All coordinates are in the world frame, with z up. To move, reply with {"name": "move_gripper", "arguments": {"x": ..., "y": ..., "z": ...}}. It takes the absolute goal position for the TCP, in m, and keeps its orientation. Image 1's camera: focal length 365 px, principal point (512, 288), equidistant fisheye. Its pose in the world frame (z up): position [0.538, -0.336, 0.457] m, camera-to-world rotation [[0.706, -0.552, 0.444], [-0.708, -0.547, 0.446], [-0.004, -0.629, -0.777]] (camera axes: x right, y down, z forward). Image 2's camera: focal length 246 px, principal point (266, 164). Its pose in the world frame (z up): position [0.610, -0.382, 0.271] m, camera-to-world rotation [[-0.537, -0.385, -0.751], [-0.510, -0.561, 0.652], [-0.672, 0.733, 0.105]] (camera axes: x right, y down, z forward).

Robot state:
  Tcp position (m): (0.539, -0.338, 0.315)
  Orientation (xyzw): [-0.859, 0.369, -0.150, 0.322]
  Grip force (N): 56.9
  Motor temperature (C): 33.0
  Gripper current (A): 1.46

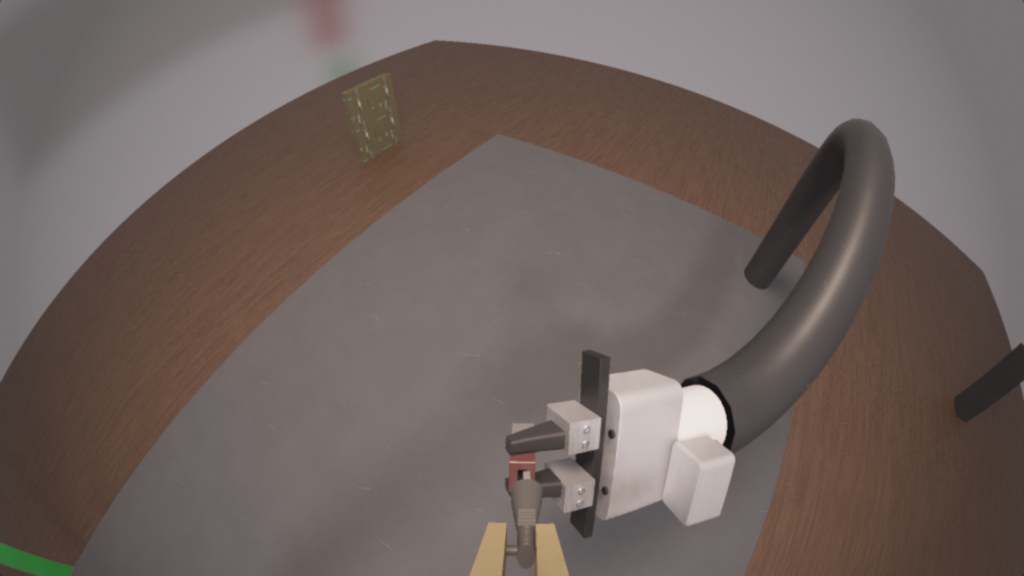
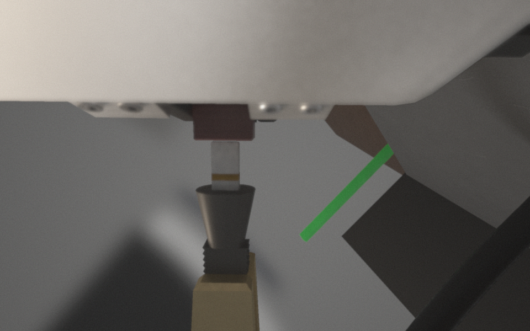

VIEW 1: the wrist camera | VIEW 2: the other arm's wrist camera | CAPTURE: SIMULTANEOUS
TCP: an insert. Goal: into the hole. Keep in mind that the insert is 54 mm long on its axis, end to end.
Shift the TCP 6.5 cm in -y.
{"name": "move_gripper", "arguments": {"x": 0.539, "y": -0.403, "z": 0.315}}
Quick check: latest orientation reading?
[-0.859, 0.369, -0.150, 0.322]
